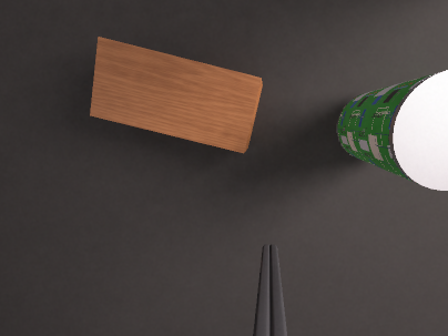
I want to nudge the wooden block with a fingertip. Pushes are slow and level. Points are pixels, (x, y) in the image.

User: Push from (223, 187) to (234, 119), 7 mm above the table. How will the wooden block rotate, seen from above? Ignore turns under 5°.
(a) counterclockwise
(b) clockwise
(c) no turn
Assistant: a
